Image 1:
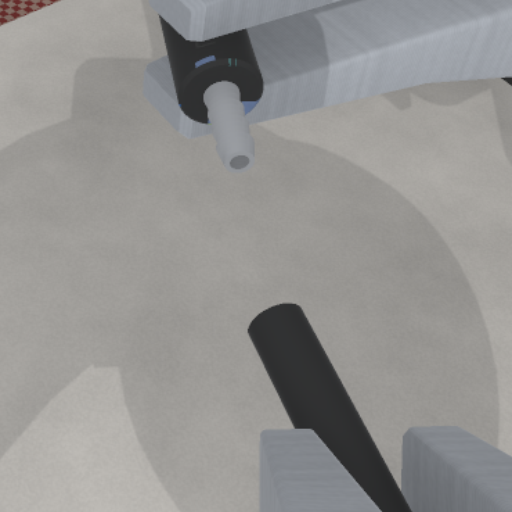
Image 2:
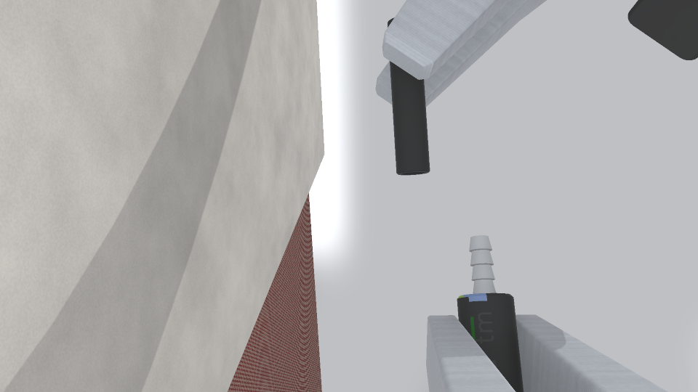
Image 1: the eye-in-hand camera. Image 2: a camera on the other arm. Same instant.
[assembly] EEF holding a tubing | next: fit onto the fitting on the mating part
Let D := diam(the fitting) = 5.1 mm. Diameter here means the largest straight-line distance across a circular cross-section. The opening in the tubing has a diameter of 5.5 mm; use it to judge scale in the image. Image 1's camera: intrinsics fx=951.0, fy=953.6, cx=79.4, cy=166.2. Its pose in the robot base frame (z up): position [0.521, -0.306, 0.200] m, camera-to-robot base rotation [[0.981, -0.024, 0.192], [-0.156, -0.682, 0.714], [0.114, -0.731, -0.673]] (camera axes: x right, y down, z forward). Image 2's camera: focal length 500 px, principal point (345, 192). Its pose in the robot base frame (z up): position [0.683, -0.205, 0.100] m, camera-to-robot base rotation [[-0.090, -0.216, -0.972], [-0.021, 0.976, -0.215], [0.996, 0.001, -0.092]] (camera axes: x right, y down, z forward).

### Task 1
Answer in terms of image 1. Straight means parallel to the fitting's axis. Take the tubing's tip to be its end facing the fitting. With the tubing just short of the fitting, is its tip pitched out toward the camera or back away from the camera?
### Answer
Out toward the camera
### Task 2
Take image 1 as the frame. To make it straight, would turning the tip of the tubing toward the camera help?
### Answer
No
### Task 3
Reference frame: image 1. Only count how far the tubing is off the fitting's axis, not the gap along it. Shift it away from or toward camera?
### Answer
Toward
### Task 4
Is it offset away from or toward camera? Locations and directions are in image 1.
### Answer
Away
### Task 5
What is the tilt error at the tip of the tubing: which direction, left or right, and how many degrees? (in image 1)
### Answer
Left, 11°
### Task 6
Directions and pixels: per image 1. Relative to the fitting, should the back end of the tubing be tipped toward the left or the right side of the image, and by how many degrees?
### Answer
Toward the left side, 11 degrees
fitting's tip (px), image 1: (239, 162)
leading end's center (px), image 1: (274, 319)
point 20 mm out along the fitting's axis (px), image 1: (273, 284)
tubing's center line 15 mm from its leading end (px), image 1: (326, 420)
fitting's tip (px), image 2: (479, 237)
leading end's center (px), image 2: (413, 173)
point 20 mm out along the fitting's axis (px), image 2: (472, 156)
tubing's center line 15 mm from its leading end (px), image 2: (409, 109)
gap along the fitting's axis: 14.3 mm
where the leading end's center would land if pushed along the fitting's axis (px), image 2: (416, 233)
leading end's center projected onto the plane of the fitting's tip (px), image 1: (252, 236)
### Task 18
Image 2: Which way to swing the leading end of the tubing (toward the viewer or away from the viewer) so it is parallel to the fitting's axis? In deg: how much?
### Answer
13 degrees toward
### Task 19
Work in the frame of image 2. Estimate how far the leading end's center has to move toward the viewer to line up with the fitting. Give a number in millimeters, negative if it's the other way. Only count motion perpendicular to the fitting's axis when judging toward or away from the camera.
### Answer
-7.1
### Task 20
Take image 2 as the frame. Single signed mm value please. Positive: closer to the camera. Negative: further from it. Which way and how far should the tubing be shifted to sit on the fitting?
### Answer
-7.1
